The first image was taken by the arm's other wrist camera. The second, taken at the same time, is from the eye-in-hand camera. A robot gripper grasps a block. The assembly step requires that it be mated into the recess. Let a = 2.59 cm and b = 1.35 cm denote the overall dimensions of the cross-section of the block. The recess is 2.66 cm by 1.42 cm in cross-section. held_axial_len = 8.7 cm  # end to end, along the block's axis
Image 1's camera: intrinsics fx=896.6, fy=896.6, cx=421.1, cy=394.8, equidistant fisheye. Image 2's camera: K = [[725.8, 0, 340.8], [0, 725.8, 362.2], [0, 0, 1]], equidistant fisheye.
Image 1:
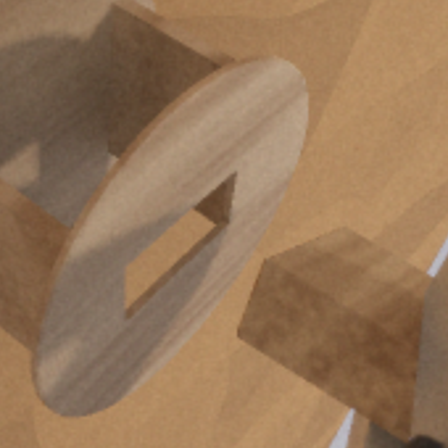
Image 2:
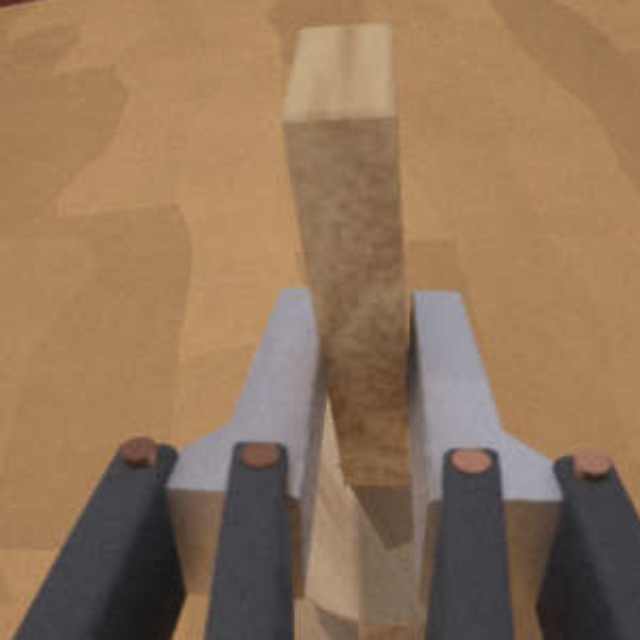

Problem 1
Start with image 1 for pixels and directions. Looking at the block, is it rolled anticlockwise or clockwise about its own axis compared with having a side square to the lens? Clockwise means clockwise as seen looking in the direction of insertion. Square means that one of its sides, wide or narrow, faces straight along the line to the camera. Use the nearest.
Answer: anticlockwise

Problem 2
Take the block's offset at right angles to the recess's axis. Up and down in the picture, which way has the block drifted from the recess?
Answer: Up

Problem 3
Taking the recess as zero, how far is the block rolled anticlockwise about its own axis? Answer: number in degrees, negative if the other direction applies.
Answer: -28

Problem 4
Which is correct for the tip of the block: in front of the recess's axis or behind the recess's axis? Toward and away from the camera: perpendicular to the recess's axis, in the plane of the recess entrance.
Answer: behind

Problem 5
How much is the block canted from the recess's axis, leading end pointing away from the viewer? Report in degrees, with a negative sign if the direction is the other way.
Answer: 5

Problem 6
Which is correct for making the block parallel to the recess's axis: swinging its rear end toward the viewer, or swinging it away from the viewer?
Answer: away

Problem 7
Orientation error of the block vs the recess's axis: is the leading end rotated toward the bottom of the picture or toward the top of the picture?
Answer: down

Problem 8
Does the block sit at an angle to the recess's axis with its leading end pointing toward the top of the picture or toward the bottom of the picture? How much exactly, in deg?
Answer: 3° down
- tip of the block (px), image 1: (290, 275)
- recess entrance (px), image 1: (181, 244)
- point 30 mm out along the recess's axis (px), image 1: (335, 350)
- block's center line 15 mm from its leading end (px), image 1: (370, 323)
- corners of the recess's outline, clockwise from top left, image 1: (124, 268), (237, 168), (228, 224), (124, 322)
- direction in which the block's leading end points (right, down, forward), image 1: [-0.85, -0.52, 0.14]
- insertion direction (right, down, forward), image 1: [-0.82, -0.56, 0.06]
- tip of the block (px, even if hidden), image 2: (377, 435)
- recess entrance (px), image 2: (390, 496)
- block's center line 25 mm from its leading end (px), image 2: (371, 363)
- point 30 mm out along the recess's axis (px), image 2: (397, 419)
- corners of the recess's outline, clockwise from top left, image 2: (337, 464), (390, 443), (444, 529), (389, 554)
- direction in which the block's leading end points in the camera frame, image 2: [0.09, 0.63, 0.77]
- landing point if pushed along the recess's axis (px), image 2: (375, 476)
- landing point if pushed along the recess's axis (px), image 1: (206, 219)

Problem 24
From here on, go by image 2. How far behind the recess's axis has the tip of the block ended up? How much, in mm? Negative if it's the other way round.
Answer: 5.2
